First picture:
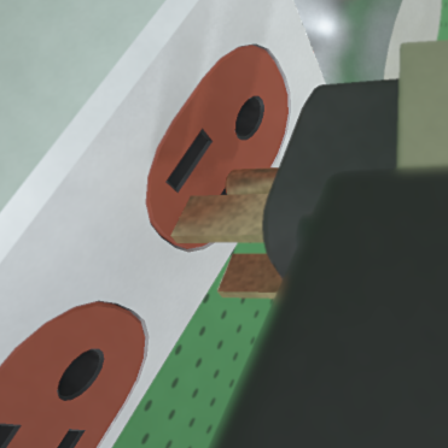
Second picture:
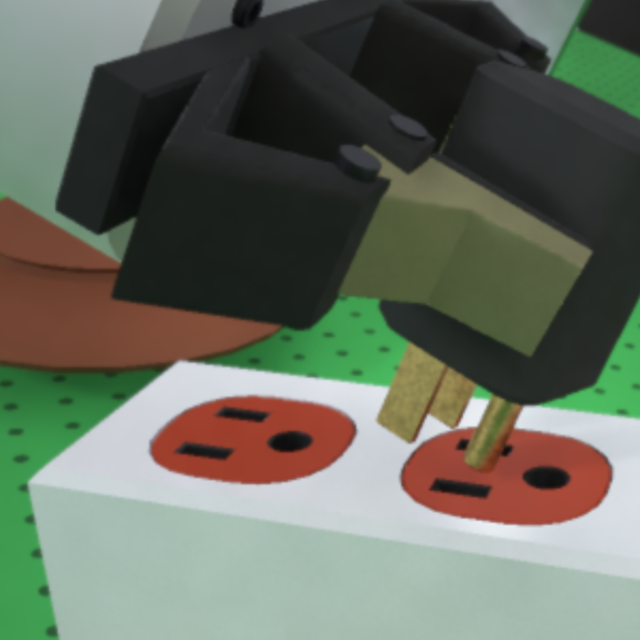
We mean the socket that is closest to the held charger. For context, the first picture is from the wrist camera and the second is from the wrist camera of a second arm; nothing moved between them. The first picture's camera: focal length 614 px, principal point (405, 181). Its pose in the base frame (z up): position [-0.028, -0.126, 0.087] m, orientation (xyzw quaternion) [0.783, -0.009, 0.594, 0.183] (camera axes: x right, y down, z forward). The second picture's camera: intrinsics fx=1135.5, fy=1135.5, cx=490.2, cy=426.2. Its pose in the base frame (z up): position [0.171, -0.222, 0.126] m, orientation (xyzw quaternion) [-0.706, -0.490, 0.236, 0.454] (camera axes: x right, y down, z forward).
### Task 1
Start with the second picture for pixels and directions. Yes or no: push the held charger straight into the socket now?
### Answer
No. Swing the held charger's tail end 23° left and 4° to the near side, pivoting on its tip. Roll it 15° counterclockwise, as seen from its tail end. Shift the held charger 9.1 mm right and 1.4 mm to the near side. Then guide it straight in.
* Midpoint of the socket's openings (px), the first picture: (228, 151)
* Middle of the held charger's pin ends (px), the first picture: (218, 218)
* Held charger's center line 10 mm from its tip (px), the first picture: (284, 216)
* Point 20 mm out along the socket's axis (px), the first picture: (350, 203)
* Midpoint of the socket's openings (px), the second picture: (507, 472)
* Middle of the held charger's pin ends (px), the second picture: (444, 444)
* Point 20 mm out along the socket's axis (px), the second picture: (509, 344)
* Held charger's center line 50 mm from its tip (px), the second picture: (594, 119)
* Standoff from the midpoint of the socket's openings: 3.8 mm
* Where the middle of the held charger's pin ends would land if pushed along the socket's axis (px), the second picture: (444, 466)
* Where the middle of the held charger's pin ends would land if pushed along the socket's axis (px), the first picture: (196, 207)
